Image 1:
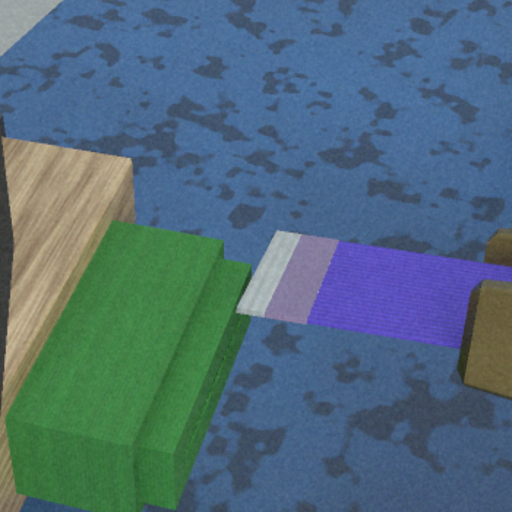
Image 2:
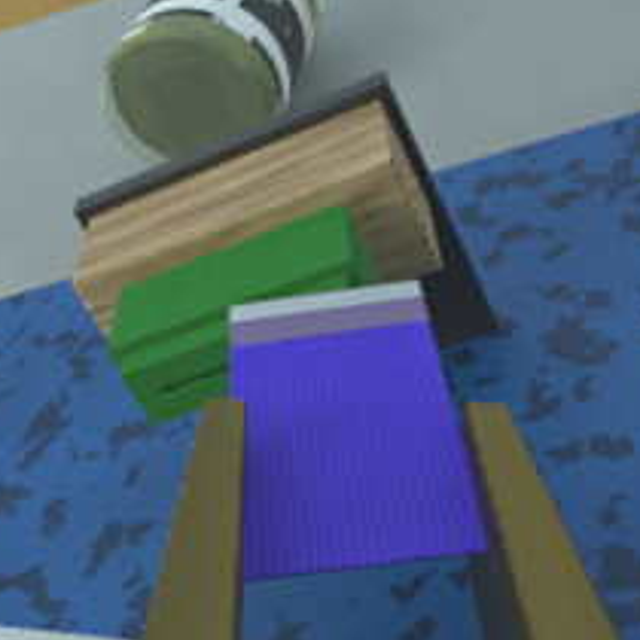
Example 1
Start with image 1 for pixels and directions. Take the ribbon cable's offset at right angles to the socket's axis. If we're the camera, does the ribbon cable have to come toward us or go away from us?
toward us

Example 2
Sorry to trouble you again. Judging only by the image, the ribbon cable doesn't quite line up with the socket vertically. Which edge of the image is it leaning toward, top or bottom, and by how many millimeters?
Top, 17 mm

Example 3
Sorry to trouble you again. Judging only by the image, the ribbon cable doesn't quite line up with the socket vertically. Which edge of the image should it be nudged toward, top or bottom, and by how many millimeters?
Bottom, 17 mm

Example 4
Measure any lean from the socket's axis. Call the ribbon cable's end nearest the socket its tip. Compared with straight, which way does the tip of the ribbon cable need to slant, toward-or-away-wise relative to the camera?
Away from the camera

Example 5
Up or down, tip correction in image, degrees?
Up 2°

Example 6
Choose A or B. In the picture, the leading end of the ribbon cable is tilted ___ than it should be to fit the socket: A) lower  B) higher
A

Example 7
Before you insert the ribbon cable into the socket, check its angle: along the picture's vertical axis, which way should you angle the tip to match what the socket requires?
Up
